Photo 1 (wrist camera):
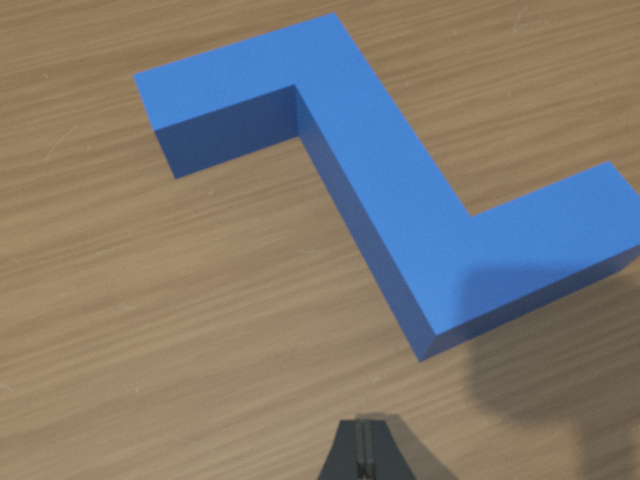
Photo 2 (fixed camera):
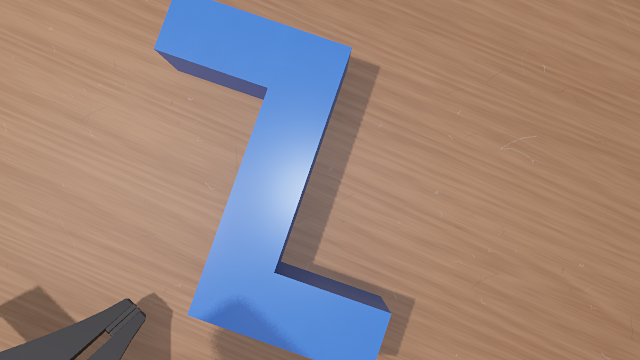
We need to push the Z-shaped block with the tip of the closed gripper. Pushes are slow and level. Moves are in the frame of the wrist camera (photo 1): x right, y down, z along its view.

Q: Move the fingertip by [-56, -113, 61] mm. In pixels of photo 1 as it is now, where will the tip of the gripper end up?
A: [208, 87]

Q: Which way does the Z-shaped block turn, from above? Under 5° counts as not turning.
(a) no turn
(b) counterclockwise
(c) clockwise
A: c

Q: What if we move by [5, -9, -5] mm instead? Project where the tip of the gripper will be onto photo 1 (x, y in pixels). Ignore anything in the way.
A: [380, 399]
